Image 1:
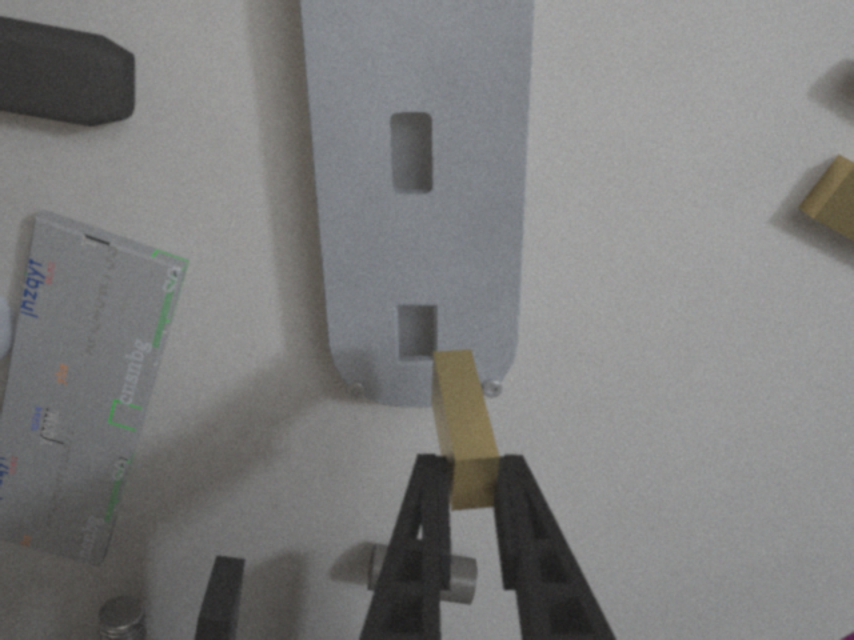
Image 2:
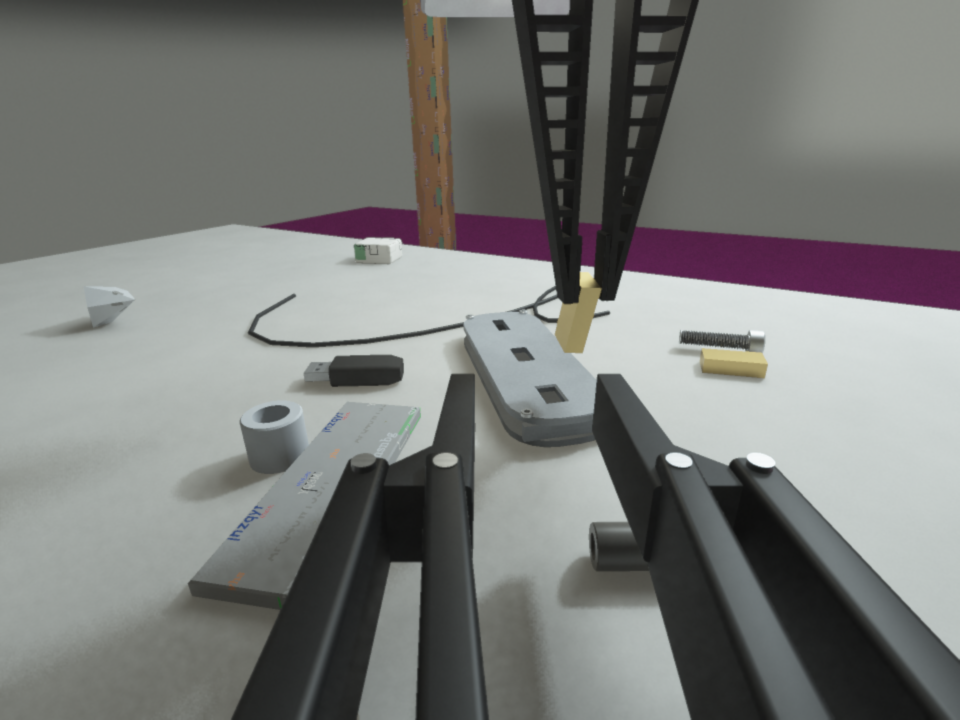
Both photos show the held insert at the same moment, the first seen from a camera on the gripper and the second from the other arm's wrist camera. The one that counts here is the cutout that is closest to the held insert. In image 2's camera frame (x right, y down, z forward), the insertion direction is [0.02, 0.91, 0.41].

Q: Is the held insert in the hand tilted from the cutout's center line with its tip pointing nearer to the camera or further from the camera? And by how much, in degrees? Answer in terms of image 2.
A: further, 8 degrees
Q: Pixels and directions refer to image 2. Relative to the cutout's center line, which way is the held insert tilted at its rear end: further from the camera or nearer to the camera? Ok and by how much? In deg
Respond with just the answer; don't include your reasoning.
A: nearer, 8 degrees
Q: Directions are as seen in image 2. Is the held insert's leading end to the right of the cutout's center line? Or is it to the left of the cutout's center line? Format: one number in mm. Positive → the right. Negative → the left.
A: 5.7
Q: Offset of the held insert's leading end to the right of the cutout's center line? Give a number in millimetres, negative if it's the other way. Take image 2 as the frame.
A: 5.7
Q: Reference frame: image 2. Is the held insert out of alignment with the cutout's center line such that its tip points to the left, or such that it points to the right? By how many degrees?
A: left, 10 degrees
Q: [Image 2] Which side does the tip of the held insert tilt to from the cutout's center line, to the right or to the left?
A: left
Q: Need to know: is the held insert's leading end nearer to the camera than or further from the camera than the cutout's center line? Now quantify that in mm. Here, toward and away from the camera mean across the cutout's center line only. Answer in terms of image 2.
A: further, 4.1 mm
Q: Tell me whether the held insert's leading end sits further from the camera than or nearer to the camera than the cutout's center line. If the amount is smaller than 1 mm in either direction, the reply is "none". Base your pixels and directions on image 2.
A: further
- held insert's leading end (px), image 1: (450, 375)
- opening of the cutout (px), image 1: (416, 335)
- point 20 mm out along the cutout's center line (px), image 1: (415, 385)
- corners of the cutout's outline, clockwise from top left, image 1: (397, 308), (433, 307), (434, 362), (399, 363)
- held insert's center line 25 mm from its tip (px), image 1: (472, 476)
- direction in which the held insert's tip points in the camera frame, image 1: [-0.13, -0.62, 0.78]
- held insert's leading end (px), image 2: (568, 343)
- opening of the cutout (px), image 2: (551, 393)
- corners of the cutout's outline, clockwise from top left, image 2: (536, 387), (554, 384), (566, 400), (547, 402)
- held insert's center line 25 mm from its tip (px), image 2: (584, 284)
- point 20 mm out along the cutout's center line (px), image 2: (552, 346)
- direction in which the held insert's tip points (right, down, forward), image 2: [-0.13, 0.83, 0.55]
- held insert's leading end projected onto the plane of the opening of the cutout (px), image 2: (565, 389)
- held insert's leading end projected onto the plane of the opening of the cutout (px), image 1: (447, 328)
